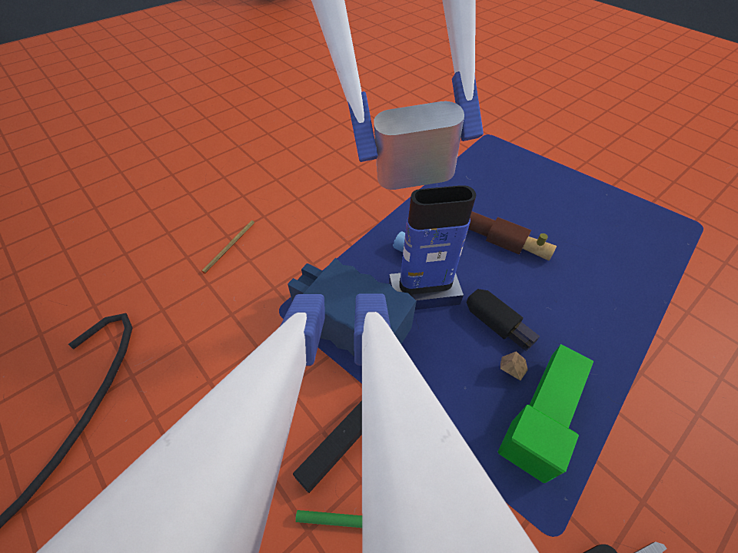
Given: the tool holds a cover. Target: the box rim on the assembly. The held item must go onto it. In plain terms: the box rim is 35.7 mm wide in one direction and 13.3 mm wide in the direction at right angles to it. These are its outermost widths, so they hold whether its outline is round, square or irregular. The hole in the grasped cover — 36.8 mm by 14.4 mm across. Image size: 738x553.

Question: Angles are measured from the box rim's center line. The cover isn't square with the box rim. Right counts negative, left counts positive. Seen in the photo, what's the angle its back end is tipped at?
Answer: 2°

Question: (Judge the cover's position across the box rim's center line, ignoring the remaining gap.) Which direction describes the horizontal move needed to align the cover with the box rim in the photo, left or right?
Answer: Right

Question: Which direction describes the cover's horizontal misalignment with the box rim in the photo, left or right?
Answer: Left

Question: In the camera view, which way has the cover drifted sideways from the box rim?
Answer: To the left

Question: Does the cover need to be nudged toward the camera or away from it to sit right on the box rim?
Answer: Away from it

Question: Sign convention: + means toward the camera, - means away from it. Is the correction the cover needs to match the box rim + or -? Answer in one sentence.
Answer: The correction is -.

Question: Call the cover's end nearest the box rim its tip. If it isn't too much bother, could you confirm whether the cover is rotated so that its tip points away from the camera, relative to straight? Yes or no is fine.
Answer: Yes
